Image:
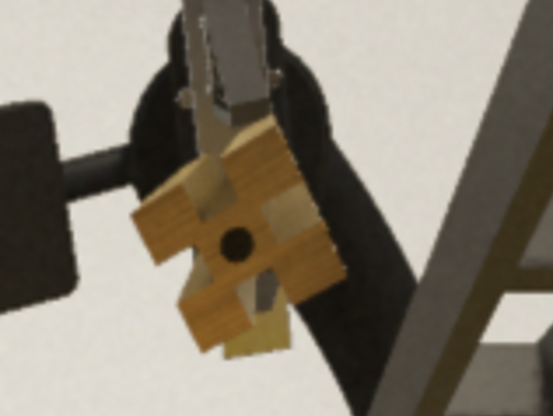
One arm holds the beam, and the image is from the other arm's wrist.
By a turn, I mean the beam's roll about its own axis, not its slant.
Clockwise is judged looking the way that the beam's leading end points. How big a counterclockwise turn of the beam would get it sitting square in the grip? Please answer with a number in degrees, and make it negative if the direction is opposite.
+20
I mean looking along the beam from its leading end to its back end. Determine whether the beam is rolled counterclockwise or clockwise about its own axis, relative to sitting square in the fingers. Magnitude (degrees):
counterclockwise, 20°
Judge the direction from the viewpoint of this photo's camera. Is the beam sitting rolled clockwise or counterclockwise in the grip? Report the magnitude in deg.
counterclockwise, 20°
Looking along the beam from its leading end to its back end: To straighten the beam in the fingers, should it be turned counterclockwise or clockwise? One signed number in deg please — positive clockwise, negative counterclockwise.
+20
